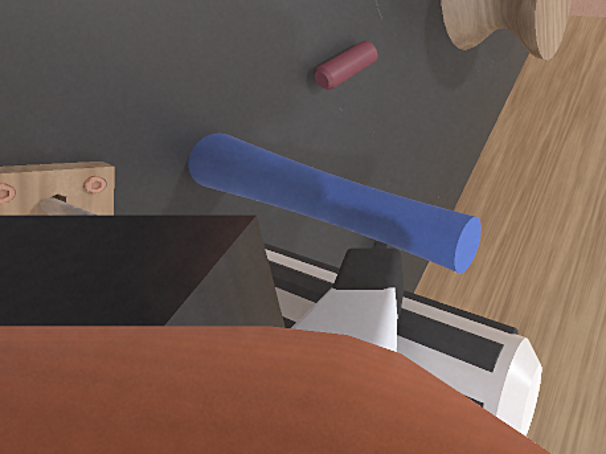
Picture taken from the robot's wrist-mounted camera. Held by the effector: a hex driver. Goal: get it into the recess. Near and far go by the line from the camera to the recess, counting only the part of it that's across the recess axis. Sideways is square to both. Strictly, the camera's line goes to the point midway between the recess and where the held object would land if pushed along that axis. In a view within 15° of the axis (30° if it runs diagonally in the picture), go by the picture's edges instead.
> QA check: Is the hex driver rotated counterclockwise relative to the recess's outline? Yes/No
Yes

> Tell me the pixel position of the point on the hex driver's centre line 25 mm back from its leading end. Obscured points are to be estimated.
(91, 221)

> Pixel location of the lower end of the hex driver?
(48, 204)

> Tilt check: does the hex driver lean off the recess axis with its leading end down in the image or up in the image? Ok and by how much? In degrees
3° down

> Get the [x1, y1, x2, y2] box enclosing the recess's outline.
[47, 194, 66, 209]

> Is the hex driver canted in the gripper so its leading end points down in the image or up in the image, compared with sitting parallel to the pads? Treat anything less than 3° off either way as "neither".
neither

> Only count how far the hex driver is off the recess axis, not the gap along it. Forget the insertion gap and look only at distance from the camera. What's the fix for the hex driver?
Move it away from the camera.

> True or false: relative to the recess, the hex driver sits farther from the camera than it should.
False

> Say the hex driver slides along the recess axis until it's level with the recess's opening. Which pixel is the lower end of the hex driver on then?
(46, 203)

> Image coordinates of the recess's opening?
(57, 202)

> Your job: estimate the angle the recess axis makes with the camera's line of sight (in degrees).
25
